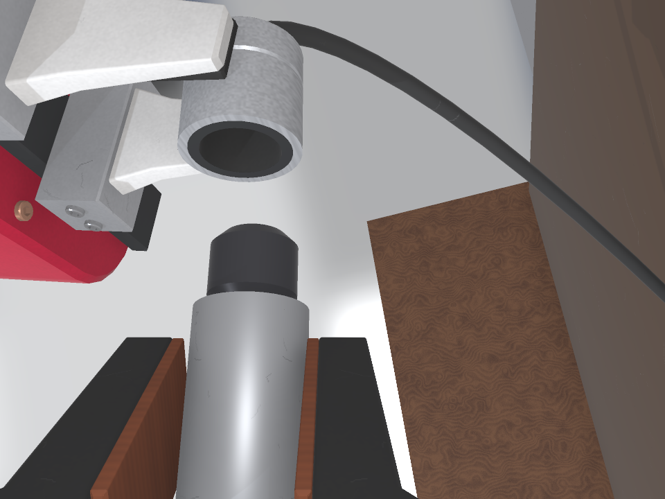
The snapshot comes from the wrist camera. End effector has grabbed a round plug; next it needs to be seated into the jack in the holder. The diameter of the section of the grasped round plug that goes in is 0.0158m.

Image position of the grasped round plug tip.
(255, 236)

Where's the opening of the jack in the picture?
(240, 151)

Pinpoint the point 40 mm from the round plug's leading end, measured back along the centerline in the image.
(243, 468)

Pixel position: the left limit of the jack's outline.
(198, 148)

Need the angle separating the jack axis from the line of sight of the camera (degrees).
58 degrees

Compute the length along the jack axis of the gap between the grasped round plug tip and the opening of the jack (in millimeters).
20 mm

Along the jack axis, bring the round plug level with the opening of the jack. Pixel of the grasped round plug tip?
(259, 143)

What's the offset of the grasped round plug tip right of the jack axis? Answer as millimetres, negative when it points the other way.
4

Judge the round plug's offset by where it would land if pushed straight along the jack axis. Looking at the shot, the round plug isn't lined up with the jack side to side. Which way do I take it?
Left

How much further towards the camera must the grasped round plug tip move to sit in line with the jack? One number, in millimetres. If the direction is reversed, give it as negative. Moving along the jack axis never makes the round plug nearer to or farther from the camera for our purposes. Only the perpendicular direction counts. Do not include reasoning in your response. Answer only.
-3

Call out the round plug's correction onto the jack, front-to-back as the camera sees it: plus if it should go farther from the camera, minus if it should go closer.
+3 mm
